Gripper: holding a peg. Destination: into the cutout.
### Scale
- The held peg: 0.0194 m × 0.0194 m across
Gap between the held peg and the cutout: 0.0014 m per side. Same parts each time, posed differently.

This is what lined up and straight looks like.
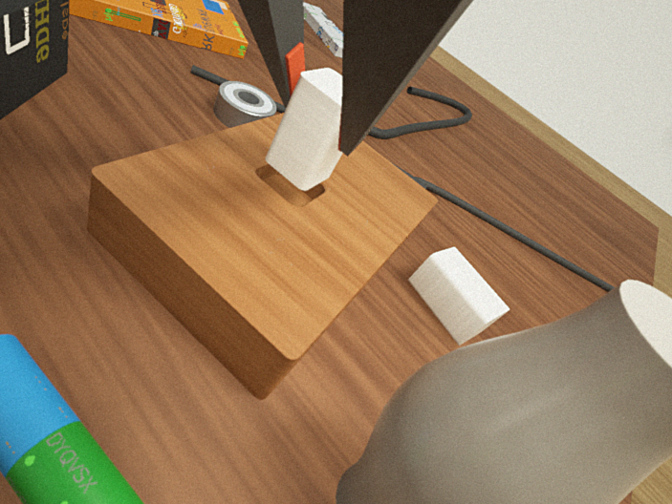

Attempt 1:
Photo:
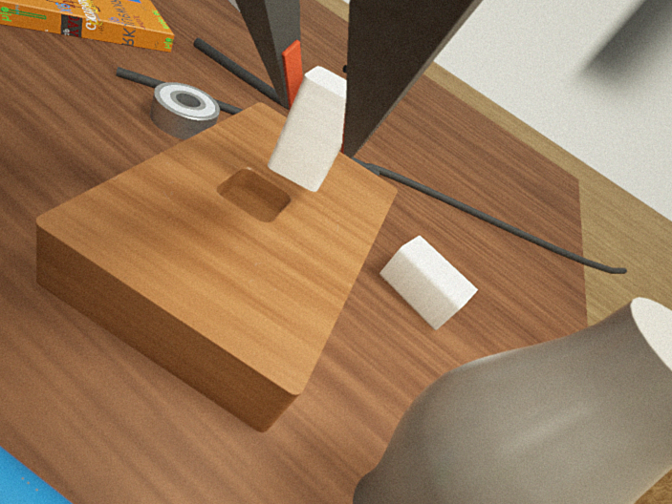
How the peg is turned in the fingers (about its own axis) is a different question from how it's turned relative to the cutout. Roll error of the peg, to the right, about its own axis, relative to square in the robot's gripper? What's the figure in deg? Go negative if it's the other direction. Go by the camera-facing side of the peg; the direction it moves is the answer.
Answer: 17
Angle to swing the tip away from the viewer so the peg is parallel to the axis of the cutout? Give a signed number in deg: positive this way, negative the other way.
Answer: 4
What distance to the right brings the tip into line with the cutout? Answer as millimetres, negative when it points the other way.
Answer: -10.1
